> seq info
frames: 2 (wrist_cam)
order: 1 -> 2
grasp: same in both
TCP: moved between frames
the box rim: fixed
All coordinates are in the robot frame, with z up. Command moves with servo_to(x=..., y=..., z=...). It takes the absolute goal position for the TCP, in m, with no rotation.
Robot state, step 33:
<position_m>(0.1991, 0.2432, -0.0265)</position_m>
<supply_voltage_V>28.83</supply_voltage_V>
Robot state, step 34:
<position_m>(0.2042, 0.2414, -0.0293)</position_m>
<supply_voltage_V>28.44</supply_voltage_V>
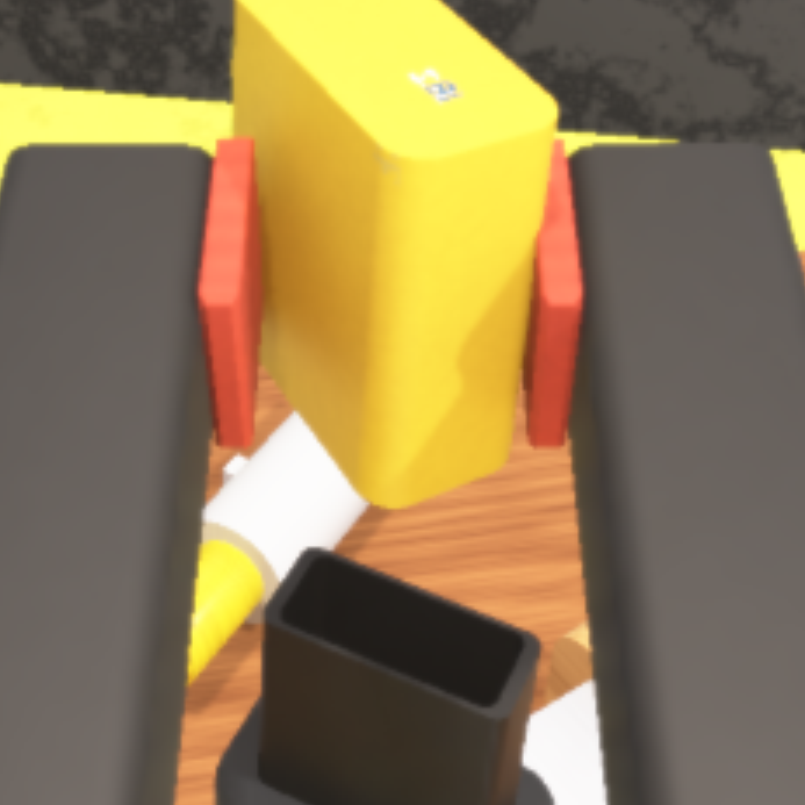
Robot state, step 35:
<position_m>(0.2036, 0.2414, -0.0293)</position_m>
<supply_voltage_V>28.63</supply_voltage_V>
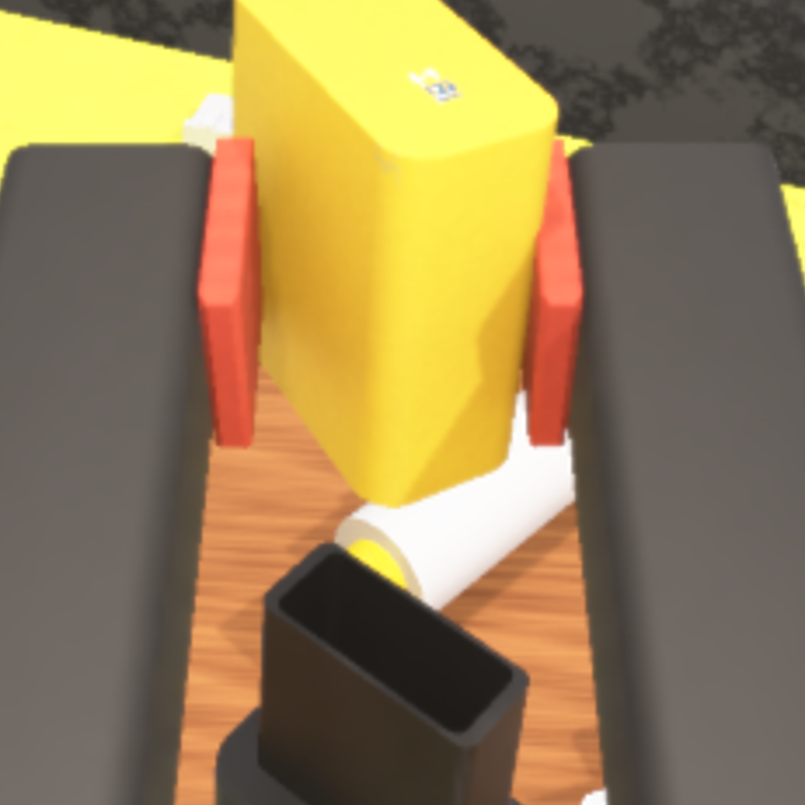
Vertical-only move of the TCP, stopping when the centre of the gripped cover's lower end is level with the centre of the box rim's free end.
servo_to(x=0.2036, y=0.2414, z=-0.0526)
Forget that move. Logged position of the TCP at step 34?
(0.2042, 0.2414, -0.0293)
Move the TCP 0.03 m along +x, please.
servo_to(x=0.2336, y=0.2414, z=-0.0293)
